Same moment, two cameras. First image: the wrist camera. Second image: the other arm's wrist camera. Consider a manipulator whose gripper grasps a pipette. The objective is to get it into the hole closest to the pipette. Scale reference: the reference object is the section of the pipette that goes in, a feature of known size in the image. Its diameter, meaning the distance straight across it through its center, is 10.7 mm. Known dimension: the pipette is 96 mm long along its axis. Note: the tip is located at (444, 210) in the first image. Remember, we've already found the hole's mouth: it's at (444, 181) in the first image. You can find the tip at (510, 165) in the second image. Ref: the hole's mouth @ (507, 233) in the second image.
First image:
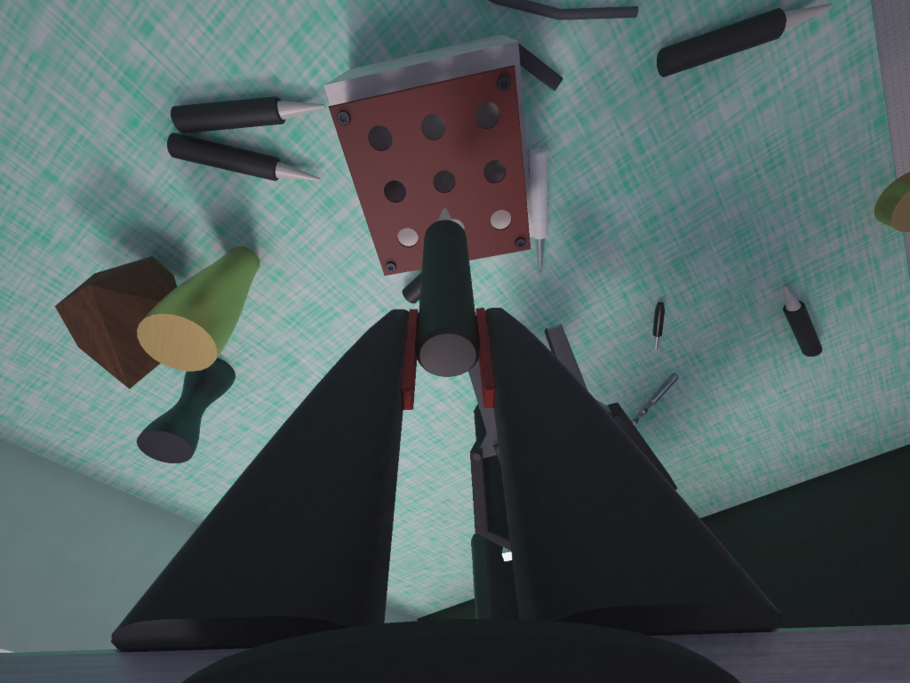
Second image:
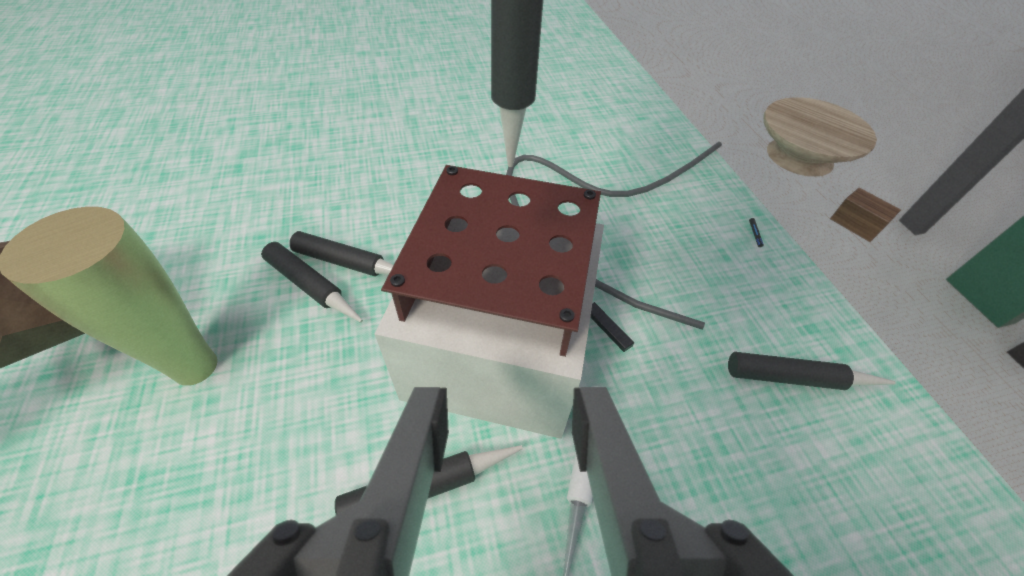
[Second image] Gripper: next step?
It's lined up and straight, so push it straight in.
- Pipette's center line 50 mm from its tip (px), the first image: (446, 267)
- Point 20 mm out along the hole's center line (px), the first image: (444, 195)
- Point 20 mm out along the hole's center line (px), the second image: (509, 200)
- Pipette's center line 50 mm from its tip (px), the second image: (515, 35)
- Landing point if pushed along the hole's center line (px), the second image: (507, 233)
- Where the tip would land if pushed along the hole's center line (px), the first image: (444, 181)
